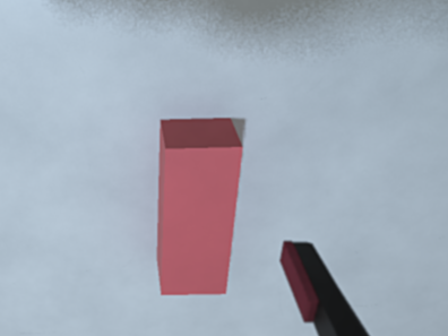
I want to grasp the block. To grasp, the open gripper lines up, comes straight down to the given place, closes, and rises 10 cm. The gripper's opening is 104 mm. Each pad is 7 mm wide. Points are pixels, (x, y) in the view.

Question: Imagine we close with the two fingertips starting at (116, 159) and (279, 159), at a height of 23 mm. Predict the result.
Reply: It's held firmly, and lifts cleanly.
